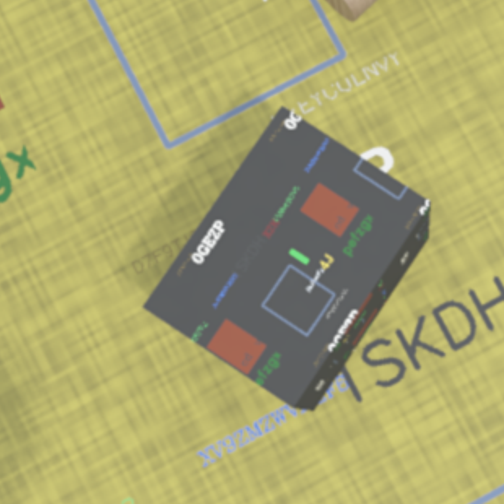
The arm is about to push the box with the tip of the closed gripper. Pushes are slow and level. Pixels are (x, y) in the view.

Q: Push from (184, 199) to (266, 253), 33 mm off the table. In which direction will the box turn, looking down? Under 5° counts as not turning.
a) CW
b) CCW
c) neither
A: c
